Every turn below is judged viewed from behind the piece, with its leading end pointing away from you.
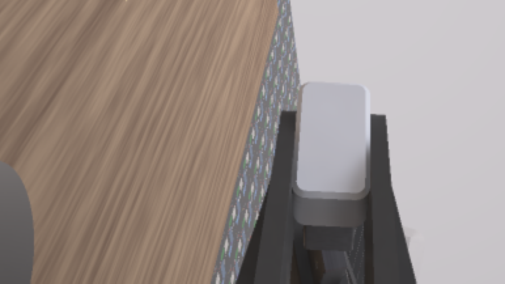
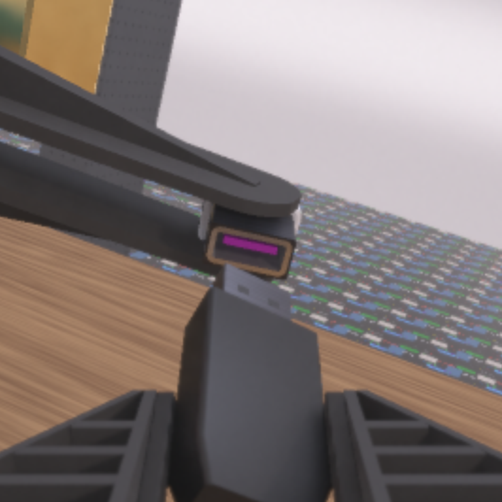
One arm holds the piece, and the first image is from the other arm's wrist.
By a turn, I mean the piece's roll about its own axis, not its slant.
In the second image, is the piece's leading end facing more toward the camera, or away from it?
away
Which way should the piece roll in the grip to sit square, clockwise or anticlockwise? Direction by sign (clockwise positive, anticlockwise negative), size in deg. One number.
-28
